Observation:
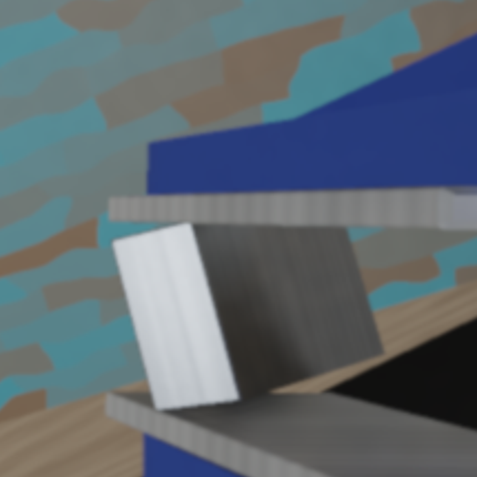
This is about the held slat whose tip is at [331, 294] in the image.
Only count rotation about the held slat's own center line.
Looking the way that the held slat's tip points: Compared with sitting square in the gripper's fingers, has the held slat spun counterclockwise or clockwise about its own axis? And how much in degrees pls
15° counterclockwise

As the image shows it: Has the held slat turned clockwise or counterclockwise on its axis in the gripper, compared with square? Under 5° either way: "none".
counterclockwise

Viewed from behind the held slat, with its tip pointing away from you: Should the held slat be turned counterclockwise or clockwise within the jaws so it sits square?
clockwise

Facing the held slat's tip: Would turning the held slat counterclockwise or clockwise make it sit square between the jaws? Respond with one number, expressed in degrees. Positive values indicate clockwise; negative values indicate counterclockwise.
-15
